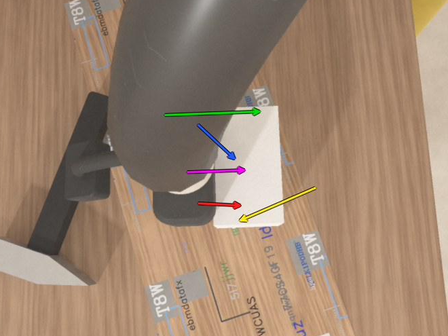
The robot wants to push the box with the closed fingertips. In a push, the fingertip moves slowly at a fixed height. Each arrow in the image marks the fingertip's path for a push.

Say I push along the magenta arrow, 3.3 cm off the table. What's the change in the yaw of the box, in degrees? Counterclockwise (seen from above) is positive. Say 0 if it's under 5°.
0
